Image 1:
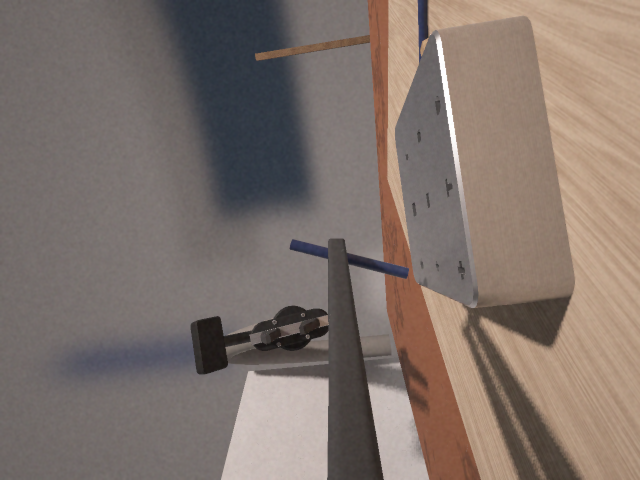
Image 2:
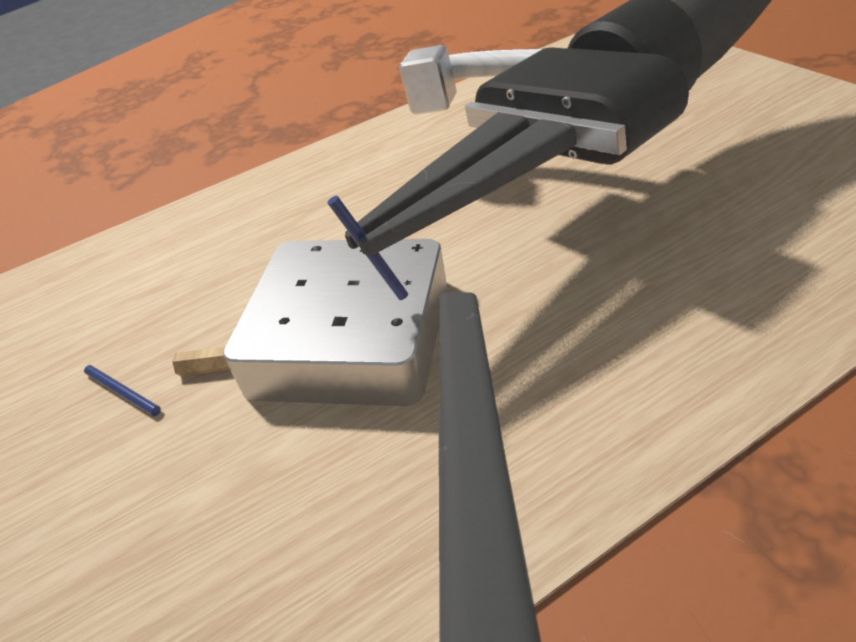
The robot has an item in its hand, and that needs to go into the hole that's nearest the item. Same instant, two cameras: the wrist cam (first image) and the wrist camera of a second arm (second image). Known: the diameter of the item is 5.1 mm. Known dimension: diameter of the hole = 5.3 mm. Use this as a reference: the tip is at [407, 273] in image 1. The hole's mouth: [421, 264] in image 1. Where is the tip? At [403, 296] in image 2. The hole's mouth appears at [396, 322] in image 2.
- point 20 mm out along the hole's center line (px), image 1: [379, 269]
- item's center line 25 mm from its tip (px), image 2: [372, 254]
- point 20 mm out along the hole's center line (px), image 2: [388, 287]
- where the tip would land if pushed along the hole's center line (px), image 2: [406, 310]
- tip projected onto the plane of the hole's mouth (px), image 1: [426, 271]
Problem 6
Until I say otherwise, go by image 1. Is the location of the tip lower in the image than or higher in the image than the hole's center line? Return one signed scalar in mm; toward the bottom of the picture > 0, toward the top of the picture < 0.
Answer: 3.4
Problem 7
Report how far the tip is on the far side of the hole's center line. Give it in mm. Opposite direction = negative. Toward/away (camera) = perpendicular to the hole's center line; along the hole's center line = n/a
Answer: -7.2
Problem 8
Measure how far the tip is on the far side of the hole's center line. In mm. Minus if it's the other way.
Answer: -7.2
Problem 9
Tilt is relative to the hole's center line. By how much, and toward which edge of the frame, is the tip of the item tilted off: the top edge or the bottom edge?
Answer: 21° toward the bottom edge
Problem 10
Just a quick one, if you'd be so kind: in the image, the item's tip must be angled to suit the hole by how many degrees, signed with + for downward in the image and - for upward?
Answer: -21°
